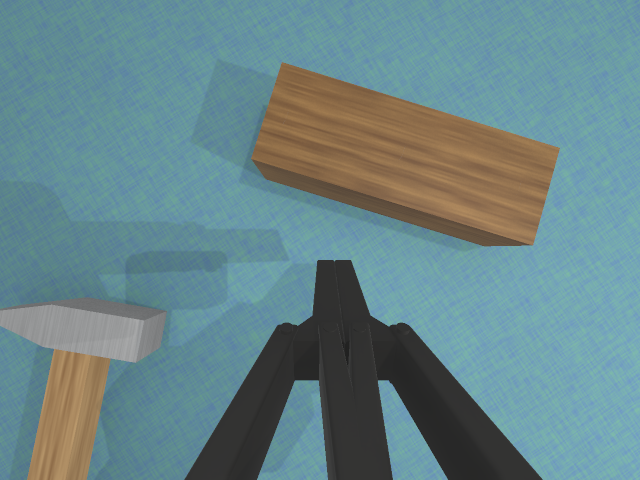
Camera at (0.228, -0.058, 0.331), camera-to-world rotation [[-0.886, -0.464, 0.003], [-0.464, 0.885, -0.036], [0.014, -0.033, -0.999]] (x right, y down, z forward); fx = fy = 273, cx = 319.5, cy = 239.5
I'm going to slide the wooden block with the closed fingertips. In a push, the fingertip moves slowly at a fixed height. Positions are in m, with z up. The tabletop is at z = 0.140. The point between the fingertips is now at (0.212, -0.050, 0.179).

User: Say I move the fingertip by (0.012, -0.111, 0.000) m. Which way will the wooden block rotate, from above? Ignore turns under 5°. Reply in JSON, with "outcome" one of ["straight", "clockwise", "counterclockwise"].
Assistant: {"outcome": "clockwise"}

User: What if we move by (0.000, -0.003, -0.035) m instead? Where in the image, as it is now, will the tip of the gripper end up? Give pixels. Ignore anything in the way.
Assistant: (332, 265)

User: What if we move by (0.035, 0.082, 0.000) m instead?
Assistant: (207, 378)
